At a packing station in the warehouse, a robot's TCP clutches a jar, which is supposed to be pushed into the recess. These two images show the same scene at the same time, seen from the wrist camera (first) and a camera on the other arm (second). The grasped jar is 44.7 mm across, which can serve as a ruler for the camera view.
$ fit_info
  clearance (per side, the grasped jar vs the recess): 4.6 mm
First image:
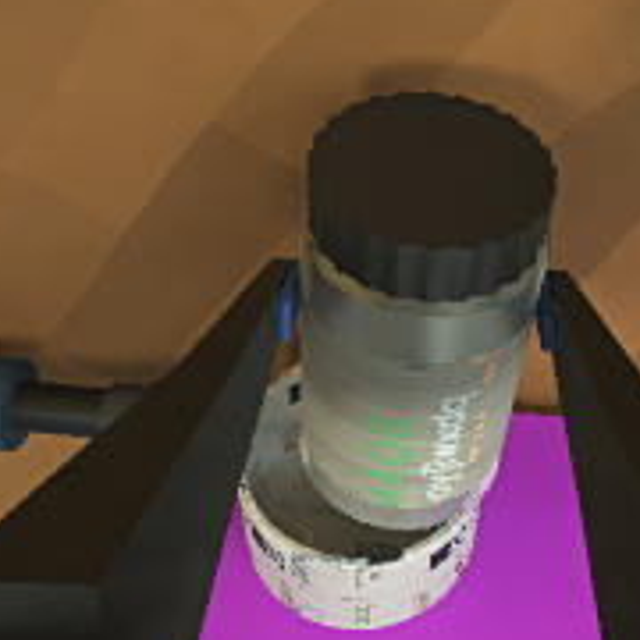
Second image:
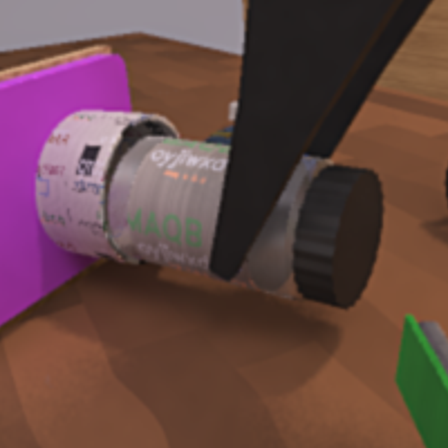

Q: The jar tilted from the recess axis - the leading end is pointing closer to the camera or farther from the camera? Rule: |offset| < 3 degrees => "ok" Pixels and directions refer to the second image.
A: ok
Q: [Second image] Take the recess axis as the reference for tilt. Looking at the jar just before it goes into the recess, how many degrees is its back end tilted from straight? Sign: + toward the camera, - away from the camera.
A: +2°
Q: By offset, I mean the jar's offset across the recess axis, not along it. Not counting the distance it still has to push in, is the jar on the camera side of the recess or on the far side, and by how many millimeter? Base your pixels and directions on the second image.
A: On the camera side, 9 mm.
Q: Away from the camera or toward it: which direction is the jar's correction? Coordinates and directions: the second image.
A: Away from the camera.
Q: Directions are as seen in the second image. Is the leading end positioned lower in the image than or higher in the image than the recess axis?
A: Lower
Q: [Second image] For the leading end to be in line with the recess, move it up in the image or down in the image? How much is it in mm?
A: Up, 3 mm
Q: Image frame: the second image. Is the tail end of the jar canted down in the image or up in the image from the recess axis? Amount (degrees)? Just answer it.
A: Down, 3 degrees
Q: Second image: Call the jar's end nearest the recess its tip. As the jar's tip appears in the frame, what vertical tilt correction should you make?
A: Tip tilted down
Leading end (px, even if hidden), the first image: (400, 443)
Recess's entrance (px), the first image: (361, 446)
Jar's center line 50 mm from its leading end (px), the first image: (418, 290)
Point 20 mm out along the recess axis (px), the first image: (360, 394)
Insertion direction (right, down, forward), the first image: [-0.04, 0.73, 0.68]
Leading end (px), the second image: (145, 196)
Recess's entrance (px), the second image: (149, 190)
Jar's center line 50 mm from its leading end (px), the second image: (266, 221)
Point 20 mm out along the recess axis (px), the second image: (193, 196)
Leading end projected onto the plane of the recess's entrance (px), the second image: (134, 195)
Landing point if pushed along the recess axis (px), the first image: (399, 455)
